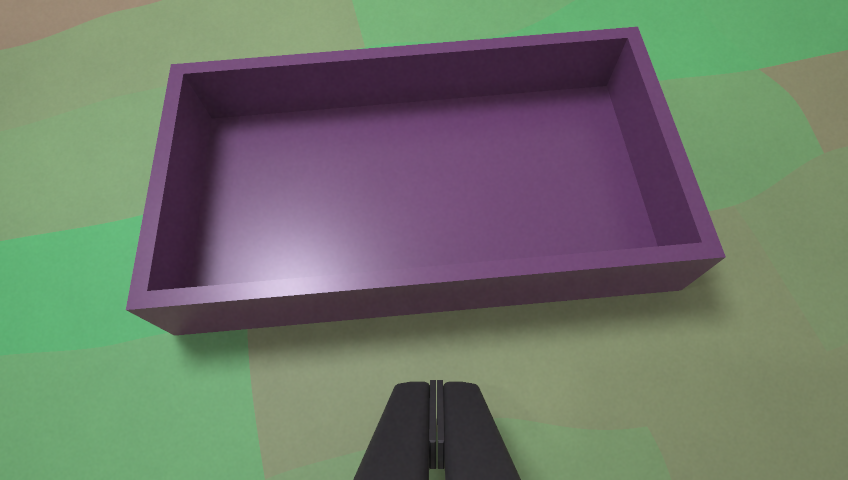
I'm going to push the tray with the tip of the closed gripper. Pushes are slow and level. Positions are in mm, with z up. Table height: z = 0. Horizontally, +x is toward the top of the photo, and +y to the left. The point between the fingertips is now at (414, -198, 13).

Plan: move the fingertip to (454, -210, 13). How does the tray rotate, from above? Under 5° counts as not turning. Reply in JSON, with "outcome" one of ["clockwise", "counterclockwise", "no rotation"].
{"outcome": "counterclockwise"}

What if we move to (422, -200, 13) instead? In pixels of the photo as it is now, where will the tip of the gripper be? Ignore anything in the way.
(442, 351)
